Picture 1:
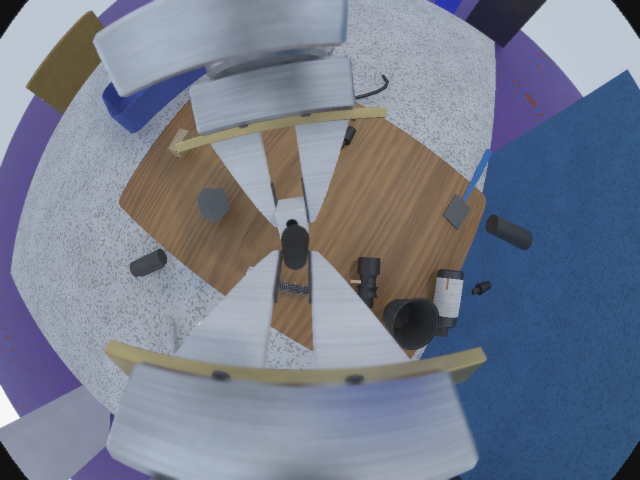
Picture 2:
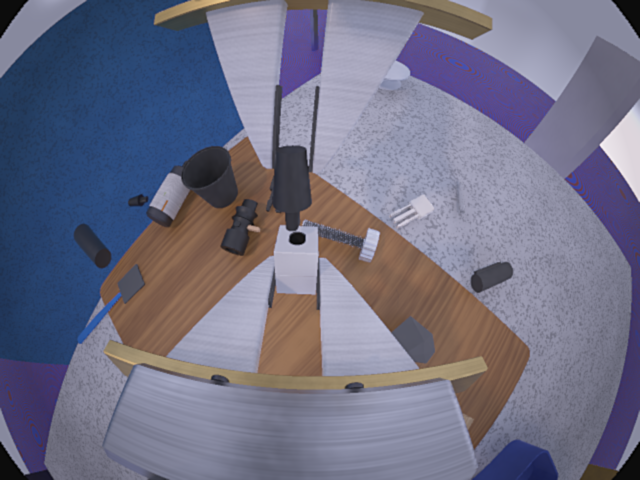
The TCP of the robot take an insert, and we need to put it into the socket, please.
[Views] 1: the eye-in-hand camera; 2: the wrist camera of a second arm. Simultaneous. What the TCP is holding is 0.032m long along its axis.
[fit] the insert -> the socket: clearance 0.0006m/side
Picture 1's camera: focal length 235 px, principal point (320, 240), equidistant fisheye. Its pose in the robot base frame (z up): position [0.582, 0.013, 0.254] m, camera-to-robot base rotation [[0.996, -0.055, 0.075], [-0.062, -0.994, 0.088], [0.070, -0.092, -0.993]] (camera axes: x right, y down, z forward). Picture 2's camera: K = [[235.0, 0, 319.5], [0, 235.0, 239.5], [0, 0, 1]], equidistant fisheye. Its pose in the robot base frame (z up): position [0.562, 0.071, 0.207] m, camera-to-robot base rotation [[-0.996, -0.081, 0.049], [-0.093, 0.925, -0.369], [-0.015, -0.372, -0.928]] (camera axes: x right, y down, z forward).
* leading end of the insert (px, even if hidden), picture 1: (295, 230)
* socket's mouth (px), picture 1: (292, 227)
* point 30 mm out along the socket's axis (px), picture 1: (290, 253)
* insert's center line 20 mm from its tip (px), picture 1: (295, 246)
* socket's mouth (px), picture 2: (297, 238)
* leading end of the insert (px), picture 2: (293, 226)
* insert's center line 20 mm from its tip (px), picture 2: (291, 181)
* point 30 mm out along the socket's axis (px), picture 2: (298, 170)
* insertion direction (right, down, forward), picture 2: [-0.06, 0.83, 0.56]
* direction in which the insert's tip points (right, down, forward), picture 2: [-0.03, 0.80, 0.60]
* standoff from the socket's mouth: 6.4 mm
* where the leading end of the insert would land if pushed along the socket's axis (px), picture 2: (293, 238)
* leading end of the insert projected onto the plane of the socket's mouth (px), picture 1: (295, 225)

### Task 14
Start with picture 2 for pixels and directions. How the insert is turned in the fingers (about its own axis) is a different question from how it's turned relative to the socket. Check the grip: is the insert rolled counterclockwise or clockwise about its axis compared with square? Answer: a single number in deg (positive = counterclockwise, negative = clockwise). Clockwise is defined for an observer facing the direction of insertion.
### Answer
1

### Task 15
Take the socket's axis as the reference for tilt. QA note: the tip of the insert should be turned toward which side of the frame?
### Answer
Left

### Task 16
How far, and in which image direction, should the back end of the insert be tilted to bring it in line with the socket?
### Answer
2° to the right
